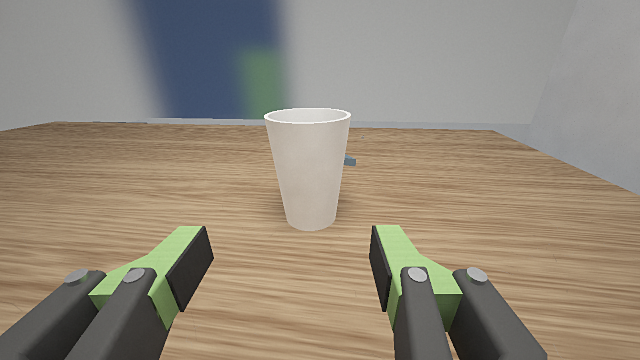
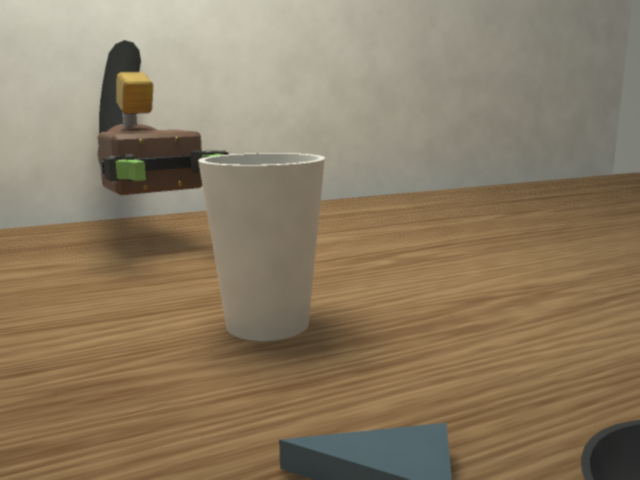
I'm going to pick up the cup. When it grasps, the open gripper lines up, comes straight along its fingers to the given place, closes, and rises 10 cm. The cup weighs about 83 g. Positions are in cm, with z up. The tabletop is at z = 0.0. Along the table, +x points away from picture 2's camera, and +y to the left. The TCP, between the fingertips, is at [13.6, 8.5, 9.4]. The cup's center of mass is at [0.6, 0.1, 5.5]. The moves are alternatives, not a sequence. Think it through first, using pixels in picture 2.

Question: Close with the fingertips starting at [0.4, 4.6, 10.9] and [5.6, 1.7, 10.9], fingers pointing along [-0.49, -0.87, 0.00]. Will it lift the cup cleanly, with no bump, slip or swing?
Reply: Open fingertips: [193, 167] and [248, 158]
Their height above the table: 10.9 cm
Way in: clear.
The fingers overlap it by 0.3 cm from their tips.
They only catch its edge, so the first finger pushes it aside.
Answer: No.

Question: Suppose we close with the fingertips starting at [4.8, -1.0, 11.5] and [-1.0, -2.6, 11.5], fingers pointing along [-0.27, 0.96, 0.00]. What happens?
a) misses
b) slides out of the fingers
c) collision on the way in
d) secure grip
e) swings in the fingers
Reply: Open fingertips: [283, 151] and [303, 159]
Their height above the table: 11.5 cm
Way in: a finger hits the cup at [320, 160].
Answer: c
